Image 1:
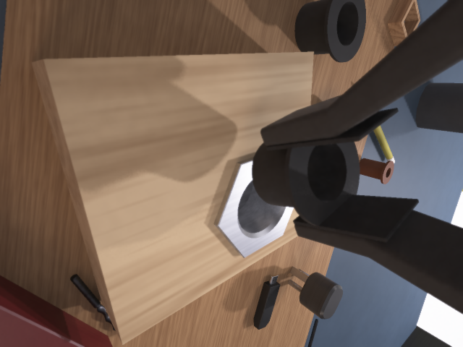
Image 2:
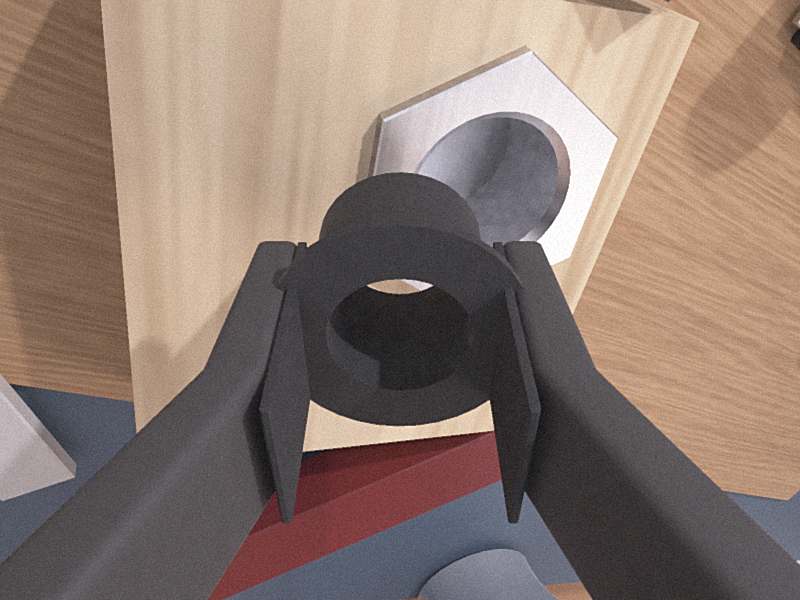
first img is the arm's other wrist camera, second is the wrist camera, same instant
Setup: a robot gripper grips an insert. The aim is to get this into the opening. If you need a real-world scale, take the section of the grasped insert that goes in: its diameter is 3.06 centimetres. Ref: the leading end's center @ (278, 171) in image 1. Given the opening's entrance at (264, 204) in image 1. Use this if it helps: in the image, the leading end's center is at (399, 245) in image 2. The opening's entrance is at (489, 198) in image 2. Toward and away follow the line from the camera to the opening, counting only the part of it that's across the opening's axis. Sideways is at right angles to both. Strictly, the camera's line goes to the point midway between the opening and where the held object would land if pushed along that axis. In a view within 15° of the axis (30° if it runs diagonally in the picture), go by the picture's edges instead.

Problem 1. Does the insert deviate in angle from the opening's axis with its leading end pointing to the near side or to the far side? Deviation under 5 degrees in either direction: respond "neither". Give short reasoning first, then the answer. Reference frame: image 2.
Leading end at (399, 245)
20 mm back along its center line: (399, 311)
If it were straight, that would be at (434, 310)
The difference has a component of 14.4 px to the near side
At about 4.45 px/mm, that's 14.4 / 4.45 = 3.2 mm
Its rear end leans asin(3.2 / 20) = 9° that way, so its leading end points to the far side
=> Far side
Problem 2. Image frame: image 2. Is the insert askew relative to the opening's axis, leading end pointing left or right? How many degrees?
Right, 14 degrees
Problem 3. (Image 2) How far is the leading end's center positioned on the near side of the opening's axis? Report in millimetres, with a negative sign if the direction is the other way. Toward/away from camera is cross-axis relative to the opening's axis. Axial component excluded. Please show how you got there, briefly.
Image 2: leading end at (399, 245), opening at (489, 198)
Image 1: leading end at (278, 171), opening at (264, 204)
Let g be the gap along the axis, d the offset away from image 2's camera, and s the offset to the right in image 2
s ≈ -20.0 mm
In image 2 it looks -3.9 mm out along the axis: 0.62 g + 0.78 d + 0.09 s = -3.9
In image 1 it looks -1.0 mm out along the axis: 0.79 g - 0.12 d + 0.61 s = -1.0
Solving: g = 12.3 mm, d = -12.5 mm
=> 12.5
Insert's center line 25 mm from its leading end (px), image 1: (324, 171)
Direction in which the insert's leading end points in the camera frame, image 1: [-0.56, 0.00, 0.83]
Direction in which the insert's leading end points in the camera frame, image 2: [0.00, -0.62, 0.79]
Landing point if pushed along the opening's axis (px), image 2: (382, 213)
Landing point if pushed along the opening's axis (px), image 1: (258, 165)
